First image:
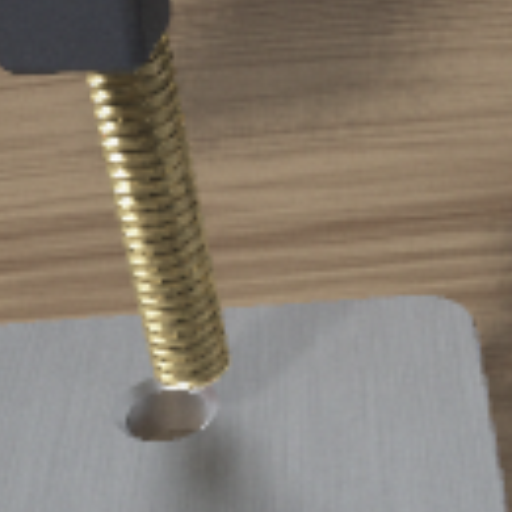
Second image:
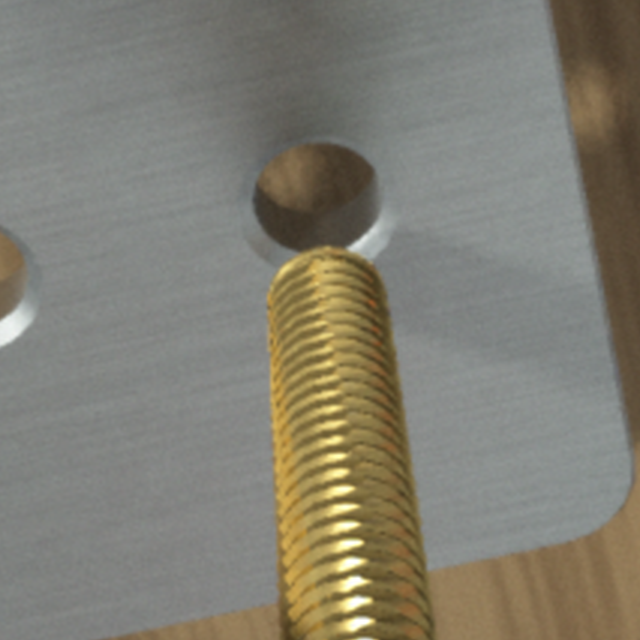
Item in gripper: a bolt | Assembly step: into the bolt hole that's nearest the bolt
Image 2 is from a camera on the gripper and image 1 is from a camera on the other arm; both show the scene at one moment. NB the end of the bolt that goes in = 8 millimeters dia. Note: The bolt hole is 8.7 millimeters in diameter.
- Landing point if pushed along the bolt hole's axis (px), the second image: [323, 253]
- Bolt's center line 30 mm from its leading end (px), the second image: [355, 602]
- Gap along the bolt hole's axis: 0.005 m
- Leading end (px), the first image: [192, 367]
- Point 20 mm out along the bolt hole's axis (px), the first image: [134, 240]
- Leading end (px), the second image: [327, 296]
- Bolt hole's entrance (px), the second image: [318, 207]
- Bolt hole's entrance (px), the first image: [165, 407]

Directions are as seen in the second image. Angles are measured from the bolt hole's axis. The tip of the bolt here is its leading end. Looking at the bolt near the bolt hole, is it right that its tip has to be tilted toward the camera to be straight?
Yes

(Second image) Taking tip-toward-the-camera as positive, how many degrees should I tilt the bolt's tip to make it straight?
2 degrees

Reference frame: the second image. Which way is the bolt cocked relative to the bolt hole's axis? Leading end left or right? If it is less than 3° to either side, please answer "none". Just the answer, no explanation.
none
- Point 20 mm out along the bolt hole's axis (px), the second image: [335, 388]
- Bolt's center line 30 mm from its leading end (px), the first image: [134, 93]

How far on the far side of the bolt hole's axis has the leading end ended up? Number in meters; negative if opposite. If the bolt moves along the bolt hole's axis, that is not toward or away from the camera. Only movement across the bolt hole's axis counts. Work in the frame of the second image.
0.004
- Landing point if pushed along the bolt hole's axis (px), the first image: [199, 408]
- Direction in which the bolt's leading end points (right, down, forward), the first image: [0.11, 0.81, 0.58]

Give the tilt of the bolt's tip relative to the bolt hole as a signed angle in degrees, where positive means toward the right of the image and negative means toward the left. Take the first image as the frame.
+2°

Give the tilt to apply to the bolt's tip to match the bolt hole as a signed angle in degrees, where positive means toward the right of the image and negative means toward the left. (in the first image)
-2°
